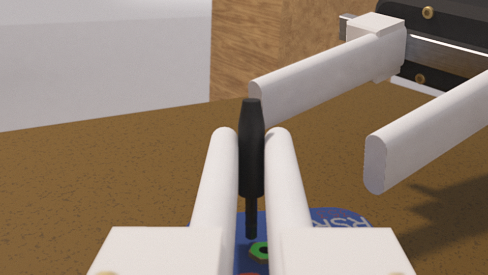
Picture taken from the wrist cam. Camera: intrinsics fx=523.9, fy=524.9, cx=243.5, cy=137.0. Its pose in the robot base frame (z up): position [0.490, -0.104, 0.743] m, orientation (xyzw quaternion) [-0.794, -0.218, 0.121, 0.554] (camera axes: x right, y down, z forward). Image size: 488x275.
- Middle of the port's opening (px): (265,250)
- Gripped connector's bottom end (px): (251,237)
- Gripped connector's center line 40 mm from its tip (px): (251,103)
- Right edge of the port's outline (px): (272,250)
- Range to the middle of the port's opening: 15.1 cm
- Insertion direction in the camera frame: [-0.05, 0.93, 0.36]

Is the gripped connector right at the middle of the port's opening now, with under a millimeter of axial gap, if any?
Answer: Yes
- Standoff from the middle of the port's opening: 0.2 mm
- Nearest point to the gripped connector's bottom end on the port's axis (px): (265,249)
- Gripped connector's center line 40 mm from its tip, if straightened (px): (259,106)
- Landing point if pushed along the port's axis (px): (251,238)

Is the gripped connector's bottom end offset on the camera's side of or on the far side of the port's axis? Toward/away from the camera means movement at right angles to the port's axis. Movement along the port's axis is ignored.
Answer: Far side

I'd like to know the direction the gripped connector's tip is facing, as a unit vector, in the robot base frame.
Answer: [0.08, -0.03, -1.00]

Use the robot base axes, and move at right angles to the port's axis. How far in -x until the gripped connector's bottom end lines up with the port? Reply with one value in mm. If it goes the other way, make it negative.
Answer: -6.2

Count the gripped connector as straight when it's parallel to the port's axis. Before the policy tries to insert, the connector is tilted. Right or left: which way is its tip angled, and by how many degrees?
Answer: Right, 3 degrees

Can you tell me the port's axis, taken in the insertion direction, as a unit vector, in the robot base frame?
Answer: [0.00, 0.00, -1.00]

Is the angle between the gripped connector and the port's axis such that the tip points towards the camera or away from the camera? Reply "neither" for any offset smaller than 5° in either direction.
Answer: neither

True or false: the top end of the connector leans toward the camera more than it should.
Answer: False
